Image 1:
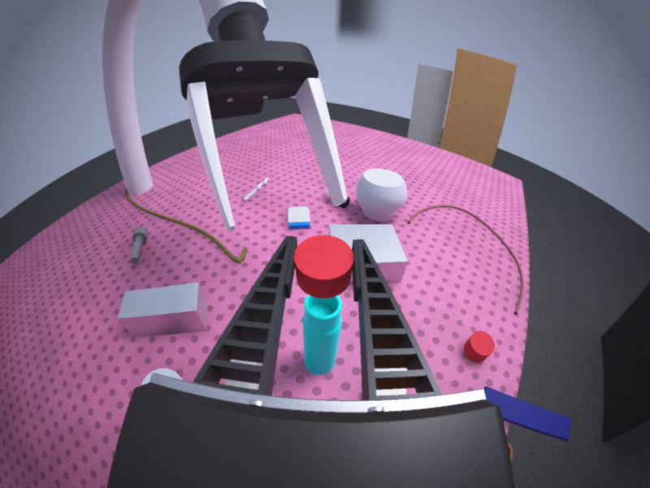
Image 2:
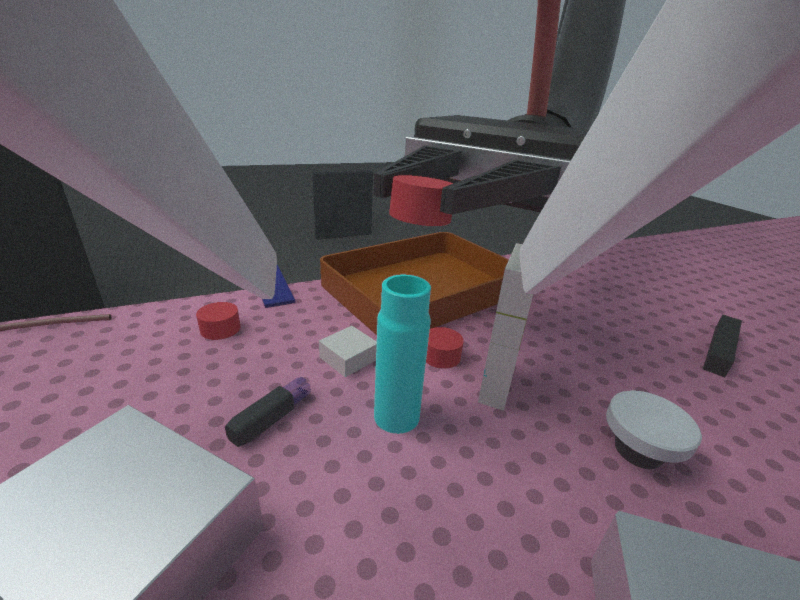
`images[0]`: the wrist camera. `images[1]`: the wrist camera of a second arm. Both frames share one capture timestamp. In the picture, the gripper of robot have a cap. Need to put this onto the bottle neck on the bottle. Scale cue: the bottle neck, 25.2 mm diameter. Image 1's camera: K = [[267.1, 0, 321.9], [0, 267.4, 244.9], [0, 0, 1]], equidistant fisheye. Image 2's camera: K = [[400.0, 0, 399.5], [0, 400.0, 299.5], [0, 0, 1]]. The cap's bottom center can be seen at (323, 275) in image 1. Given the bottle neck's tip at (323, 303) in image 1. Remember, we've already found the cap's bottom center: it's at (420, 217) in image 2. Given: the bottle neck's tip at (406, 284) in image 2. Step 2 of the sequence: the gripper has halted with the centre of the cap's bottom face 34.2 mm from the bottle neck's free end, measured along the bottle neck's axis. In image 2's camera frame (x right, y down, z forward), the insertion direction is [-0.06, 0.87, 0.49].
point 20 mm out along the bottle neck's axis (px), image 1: (324, 283)
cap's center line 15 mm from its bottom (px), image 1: (323, 258)
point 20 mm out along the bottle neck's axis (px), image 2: (409, 248)
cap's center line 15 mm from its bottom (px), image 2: (424, 185)
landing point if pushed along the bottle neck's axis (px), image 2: (414, 280)
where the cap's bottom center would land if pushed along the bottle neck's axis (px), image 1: (321, 311)

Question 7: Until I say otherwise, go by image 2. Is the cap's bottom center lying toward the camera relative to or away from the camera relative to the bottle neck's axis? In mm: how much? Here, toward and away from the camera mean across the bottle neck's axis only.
away, 5.7 mm

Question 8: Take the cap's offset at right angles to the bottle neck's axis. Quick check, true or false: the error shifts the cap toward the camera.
False

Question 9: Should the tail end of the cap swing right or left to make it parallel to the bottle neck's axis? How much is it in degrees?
left, 4°

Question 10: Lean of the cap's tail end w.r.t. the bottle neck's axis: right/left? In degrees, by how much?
right, 4°

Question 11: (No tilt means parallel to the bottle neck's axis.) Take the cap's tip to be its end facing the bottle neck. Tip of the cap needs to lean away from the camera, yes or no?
Yes

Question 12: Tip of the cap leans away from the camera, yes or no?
No
